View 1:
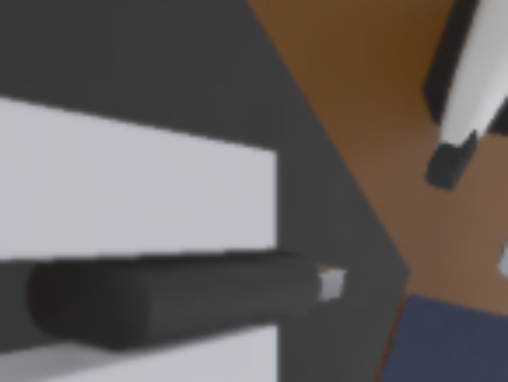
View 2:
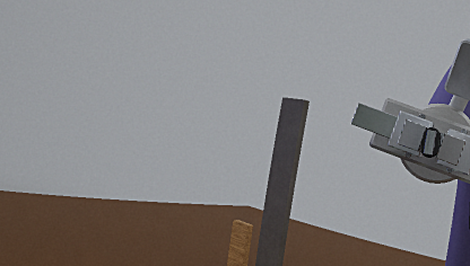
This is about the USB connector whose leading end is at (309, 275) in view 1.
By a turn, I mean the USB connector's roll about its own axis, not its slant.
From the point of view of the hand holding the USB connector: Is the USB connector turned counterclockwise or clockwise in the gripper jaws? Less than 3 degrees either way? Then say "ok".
Clockwise
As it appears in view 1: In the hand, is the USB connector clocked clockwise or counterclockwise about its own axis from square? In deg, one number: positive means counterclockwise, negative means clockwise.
-11
